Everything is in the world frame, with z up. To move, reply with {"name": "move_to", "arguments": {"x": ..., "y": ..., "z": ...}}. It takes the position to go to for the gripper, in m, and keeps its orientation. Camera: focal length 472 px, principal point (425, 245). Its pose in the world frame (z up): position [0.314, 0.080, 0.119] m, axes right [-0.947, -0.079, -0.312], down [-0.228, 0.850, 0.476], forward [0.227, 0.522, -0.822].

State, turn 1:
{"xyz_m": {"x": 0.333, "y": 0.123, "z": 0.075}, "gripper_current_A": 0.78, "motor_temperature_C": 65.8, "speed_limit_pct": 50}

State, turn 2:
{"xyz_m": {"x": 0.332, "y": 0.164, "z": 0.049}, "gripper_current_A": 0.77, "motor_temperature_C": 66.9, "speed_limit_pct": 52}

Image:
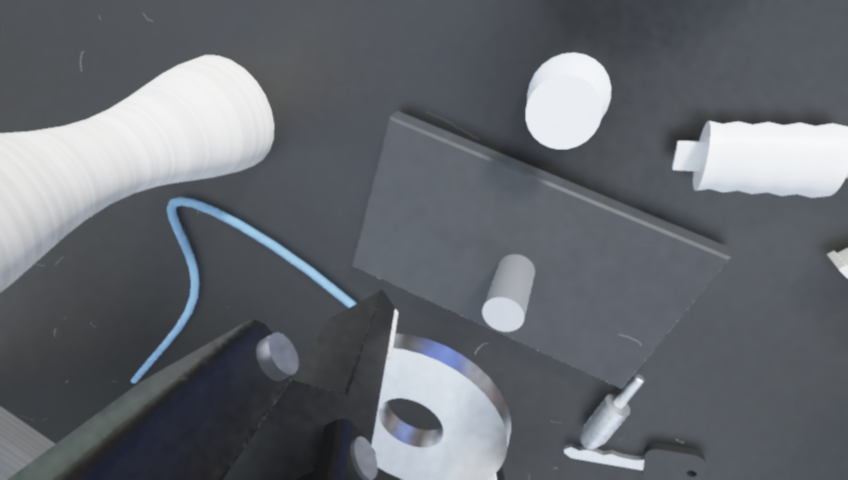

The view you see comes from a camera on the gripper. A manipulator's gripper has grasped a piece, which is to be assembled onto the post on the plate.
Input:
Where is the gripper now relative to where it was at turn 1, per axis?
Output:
{"x": -0.001, "y": 0.041, "z": -0.026}
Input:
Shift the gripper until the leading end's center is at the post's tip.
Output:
{"name": "move_to", "arguments": {"x": 0.321, "y": 0.177, "z": -0.006}}
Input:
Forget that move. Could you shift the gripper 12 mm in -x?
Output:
{"name": "move_to", "arguments": {"x": 0.320, "y": 0.164, "z": 0.049}}
